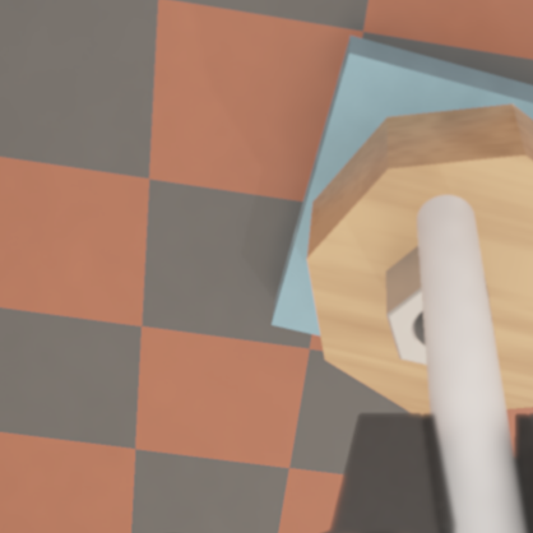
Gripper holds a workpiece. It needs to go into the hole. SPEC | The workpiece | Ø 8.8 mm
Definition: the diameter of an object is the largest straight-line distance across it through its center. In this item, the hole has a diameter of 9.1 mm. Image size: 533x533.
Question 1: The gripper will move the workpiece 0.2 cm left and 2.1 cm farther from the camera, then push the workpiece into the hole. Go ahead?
Yes. It's already straight, so go ahead.
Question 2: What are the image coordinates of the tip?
[445, 220]
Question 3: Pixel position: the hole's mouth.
[441, 329]
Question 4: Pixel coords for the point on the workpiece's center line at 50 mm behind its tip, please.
[472, 445]
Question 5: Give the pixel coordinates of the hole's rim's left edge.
[413, 331]
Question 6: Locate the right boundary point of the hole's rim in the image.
[469, 326]
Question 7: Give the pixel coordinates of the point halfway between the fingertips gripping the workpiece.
[473, 476]
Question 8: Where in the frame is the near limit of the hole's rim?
[439, 306]
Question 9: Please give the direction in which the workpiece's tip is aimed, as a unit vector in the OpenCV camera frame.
[0.00, -0.57, 0.82]
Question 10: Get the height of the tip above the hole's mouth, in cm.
0.0 cm
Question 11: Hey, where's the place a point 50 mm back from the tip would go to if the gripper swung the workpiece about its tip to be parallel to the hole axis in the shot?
[469, 448]
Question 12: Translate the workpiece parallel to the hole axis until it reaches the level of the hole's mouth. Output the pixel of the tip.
[445, 219]
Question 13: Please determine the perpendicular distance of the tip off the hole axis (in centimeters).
2.1 cm
